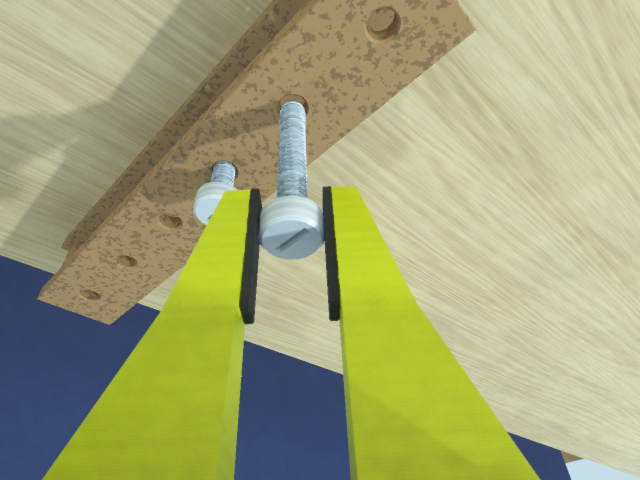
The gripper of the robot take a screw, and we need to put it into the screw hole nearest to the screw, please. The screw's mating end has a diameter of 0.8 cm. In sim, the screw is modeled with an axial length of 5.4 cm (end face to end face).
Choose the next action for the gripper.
It's lined up and straight, so slide it straight in.
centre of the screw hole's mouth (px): (292,108)
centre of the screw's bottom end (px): (292,111)
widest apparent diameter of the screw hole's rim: 27 px
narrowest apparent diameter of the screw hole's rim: 24 px
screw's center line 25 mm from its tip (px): (292,162)
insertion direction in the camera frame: [-0.04, -0.75, 0.66]
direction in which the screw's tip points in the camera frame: [-0.04, -0.75, 0.66]
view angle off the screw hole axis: 32 deg
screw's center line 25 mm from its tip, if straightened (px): (292,162)
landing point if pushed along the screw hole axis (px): (292,108)
